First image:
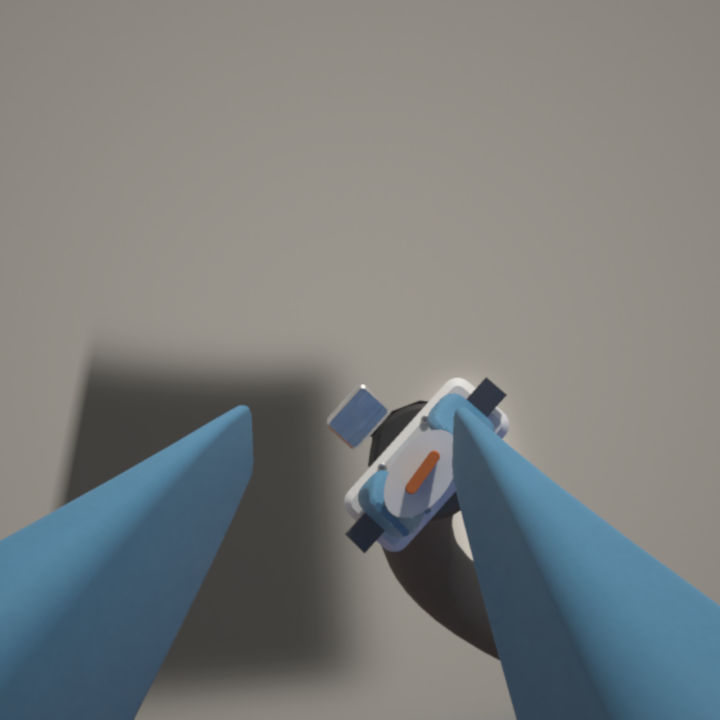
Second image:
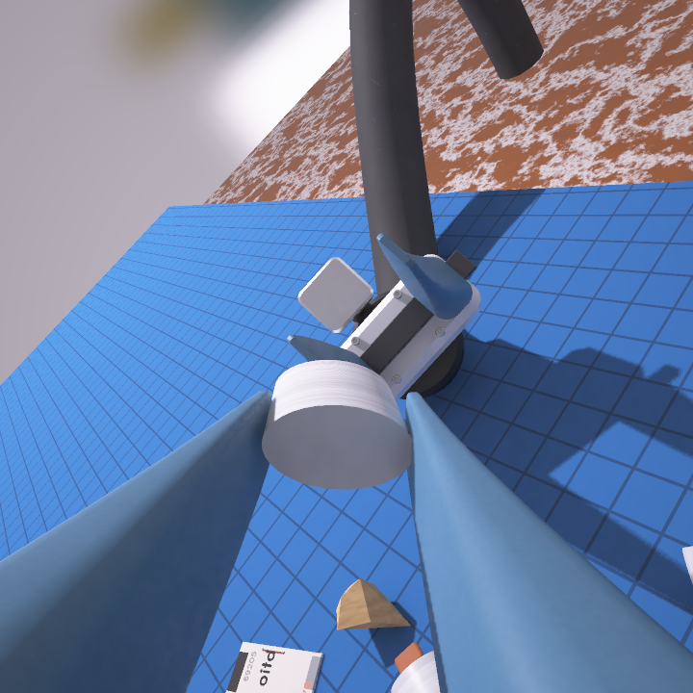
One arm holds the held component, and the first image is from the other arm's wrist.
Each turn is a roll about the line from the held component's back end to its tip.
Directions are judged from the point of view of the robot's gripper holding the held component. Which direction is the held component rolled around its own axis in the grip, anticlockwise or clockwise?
Clockwise
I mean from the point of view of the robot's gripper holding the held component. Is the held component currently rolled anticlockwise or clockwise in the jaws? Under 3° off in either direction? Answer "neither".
Clockwise
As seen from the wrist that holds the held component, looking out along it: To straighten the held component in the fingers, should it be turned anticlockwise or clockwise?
Anticlockwise
